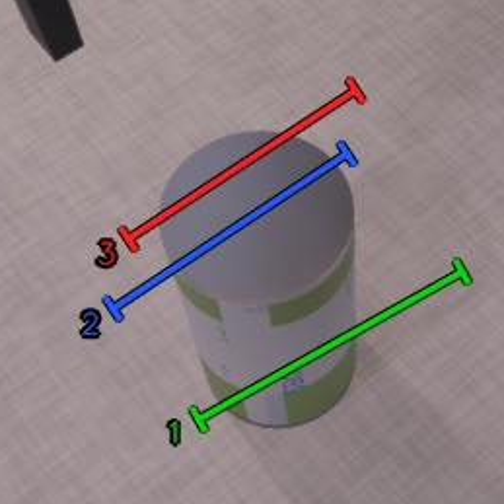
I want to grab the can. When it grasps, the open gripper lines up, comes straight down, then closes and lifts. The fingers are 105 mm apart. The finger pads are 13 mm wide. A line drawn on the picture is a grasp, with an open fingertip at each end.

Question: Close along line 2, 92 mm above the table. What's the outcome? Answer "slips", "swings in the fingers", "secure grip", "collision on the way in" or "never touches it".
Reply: secure grip
